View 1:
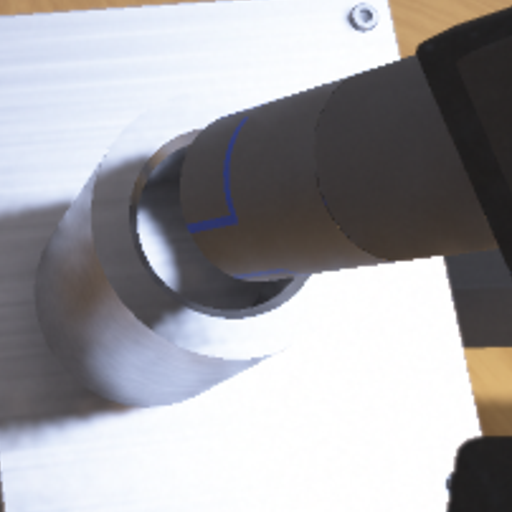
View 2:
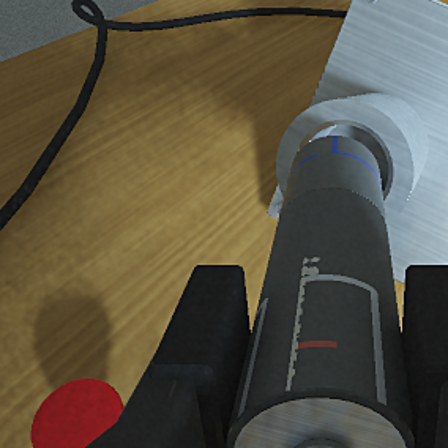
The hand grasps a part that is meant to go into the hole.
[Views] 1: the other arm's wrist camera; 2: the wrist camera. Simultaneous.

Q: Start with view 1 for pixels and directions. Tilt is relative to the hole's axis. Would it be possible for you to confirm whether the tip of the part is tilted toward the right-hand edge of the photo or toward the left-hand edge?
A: It is tilted toward the left-hand edge.
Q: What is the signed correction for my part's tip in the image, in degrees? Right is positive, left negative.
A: 19°
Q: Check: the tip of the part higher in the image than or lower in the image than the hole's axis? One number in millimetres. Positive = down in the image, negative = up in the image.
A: -1
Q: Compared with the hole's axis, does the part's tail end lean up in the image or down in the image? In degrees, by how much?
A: 6 deg down
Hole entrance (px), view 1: [226, 220]
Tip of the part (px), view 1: [249, 196]
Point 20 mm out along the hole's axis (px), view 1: [274, 177]
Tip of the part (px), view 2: [334, 176]
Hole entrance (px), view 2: [342, 170]
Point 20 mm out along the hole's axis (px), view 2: [320, 187]
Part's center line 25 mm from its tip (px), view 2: [331, 234]
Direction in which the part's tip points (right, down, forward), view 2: [0.00, -0.43, 0.90]
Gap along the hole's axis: 10 mm
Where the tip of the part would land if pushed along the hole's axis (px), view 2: [344, 169]
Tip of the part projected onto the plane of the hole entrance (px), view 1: [228, 216]
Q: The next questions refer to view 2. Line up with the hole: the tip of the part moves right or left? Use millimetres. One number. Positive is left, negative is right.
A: 0
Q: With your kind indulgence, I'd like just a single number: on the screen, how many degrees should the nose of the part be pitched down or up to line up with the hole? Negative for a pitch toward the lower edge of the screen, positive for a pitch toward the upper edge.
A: -15°
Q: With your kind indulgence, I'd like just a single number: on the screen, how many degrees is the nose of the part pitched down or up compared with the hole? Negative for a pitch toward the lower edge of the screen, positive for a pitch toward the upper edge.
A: +15°
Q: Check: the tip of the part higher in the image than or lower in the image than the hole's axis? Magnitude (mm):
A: 0 mm
